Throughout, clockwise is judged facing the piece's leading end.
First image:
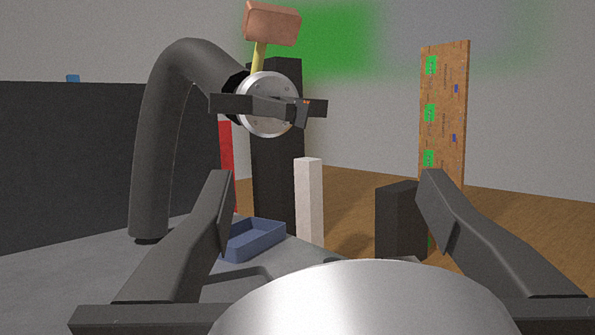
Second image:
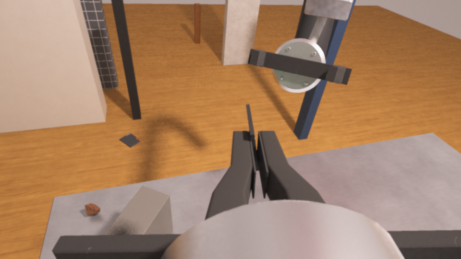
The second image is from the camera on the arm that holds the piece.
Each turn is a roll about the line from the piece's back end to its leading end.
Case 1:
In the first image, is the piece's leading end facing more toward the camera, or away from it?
toward
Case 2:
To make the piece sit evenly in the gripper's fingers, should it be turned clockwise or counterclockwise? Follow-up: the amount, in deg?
counterclockwise, 9°
